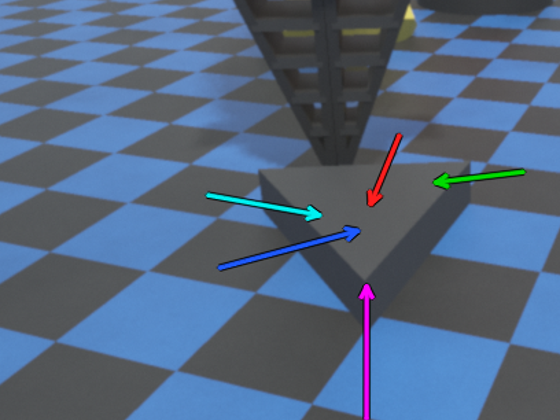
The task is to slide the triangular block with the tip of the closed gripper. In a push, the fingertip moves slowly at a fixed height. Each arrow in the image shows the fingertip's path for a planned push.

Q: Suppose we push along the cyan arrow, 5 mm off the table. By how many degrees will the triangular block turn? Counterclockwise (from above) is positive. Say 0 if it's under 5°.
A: -26
